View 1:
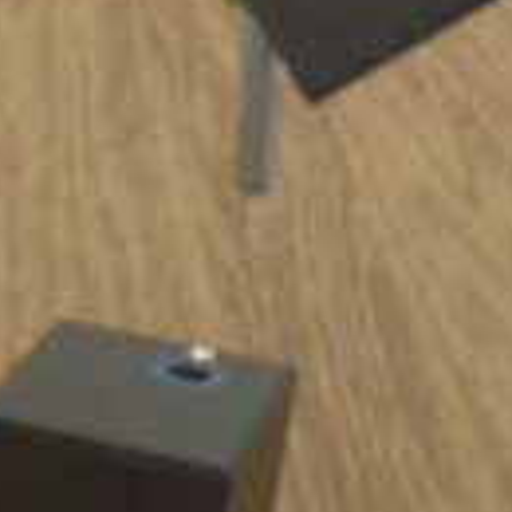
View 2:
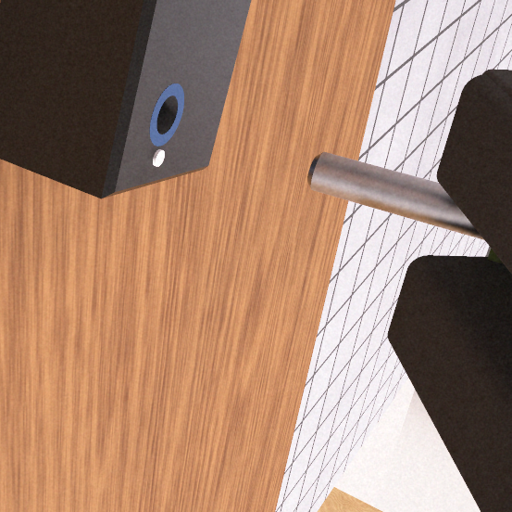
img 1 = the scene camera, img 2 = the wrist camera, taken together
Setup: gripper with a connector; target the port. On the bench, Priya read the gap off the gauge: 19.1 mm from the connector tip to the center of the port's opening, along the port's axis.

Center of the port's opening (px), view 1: (189, 373)
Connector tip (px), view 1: (255, 192)
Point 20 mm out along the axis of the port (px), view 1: (219, 176)
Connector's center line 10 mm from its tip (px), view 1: (260, 88)
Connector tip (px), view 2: (312, 169)
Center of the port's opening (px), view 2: (167, 115)
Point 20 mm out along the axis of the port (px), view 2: (332, 168)
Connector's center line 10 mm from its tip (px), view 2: (413, 197)
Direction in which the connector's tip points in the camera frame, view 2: [-0.85, -0.32, 0.43]
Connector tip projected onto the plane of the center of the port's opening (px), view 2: (151, 116)
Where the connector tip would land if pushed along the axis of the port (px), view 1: (225, 381)
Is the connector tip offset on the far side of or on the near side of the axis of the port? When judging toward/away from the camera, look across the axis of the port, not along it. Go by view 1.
Near side
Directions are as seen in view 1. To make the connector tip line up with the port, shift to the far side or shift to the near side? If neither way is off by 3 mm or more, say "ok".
ok
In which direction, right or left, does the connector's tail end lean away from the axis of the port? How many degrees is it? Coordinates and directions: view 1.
Left, 6°
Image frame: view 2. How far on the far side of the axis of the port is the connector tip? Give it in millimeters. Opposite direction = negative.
-4
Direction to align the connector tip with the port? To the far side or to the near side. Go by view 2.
Far side
